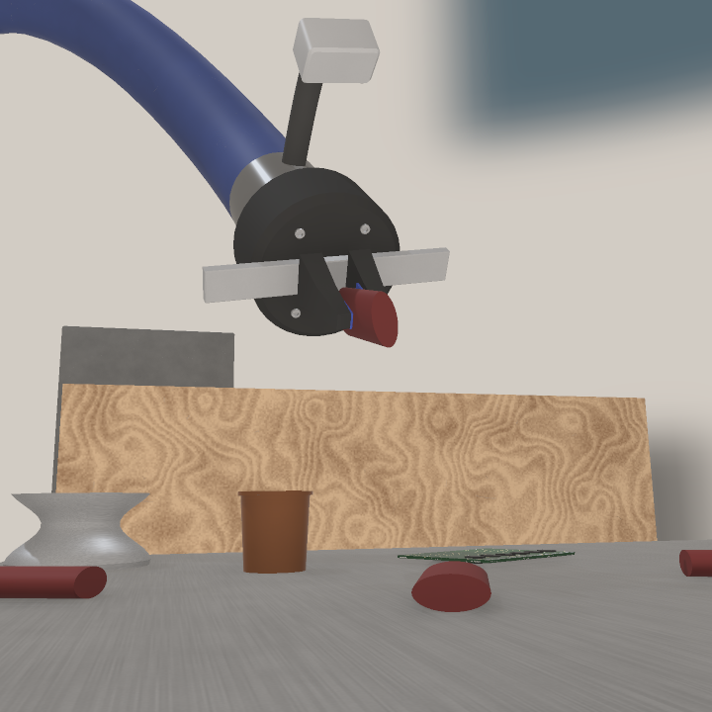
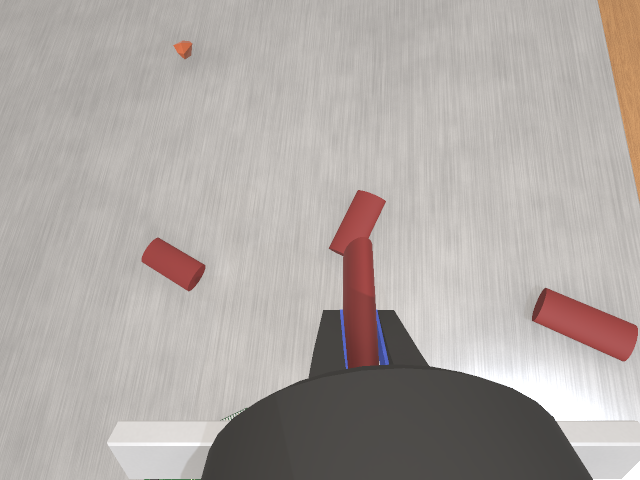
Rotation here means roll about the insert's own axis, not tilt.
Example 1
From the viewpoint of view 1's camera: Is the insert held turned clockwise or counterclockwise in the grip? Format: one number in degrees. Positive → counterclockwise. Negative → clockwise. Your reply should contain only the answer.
7
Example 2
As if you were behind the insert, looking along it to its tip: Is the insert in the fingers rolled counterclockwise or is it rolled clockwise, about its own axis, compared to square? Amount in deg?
7° clockwise
